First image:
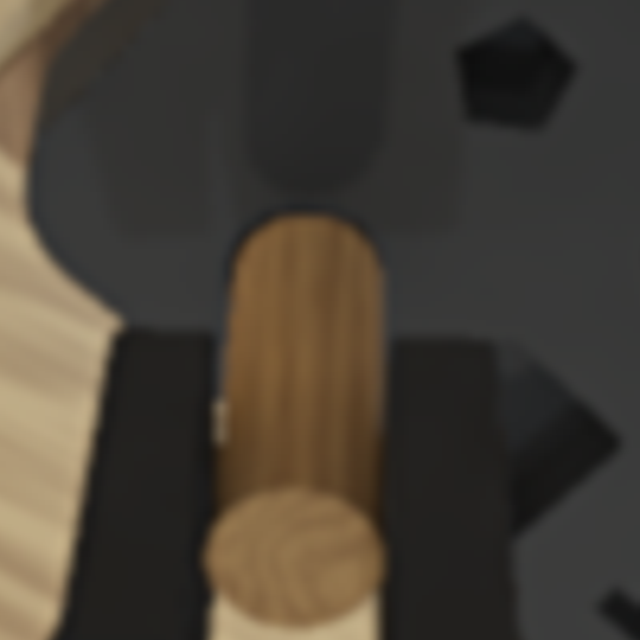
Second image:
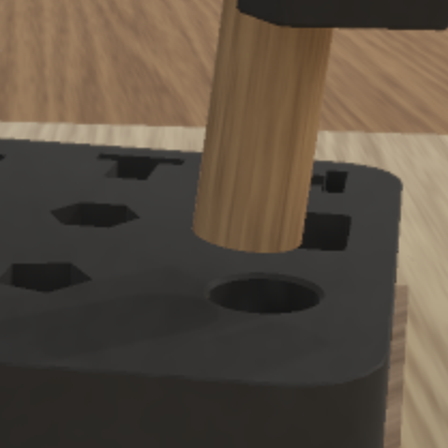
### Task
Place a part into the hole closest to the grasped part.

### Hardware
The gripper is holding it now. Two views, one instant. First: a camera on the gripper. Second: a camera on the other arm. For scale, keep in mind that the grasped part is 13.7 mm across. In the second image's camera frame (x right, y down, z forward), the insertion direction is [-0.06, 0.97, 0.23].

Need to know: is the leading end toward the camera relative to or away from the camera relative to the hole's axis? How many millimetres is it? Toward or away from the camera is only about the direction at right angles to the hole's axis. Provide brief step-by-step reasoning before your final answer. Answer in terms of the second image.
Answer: The second image: leading end at (247, 234), hole at (264, 292)
The first image: leading end at (308, 280), hole at (305, 273)
Let g be the gap along the axis, d the offset away from the second image's camera, and s the offset to the right in the second image
s ≈ -2.5 mm
In the second image it looks 7.1 mm out along the axis: 0.94 g + 0.33 d = 7.1
In the first image it looks 0.2 mm across the axis (right is positive): 0.74 d - 0.68 s = 0.2
Solving: g = 8.3 mm, d = -2.0 mm
Answer: Toward, 2.0 mm

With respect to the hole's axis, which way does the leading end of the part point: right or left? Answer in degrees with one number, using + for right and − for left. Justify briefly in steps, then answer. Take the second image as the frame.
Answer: Leading end at (247, 234)
20 mm back along its center line: (269, 79)
If it were straight, that would be at (254, 77)
The difference has a component of 15.4 px right
At about 8.21 px/mm, that's 15.4 / 8.21 = 1.9 mm
Its rear end leans asin(1.9 / 20) = 5° that way, so its leading end points left
Answer: -5

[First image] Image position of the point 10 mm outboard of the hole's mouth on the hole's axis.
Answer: (309, 318)

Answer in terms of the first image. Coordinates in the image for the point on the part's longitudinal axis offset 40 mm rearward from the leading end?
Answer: (296, 524)

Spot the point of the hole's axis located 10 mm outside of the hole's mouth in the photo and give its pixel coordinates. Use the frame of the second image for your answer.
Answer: (267, 217)

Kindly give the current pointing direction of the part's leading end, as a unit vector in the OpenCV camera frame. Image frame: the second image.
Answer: [-0.15, 0.96, 0.22]

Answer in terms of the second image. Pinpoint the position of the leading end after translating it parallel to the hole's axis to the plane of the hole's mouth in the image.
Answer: (244, 296)

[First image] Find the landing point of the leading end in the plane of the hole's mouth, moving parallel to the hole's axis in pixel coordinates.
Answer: (304, 244)
